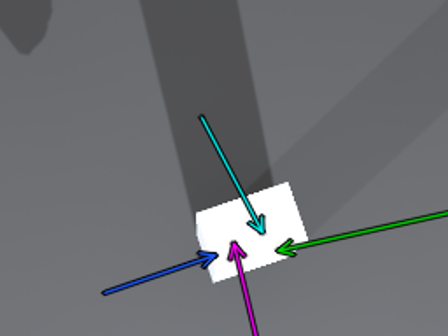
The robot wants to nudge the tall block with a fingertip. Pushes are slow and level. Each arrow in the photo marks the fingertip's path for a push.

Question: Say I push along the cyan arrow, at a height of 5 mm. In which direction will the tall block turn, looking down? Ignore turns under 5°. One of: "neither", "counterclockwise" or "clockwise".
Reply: clockwise
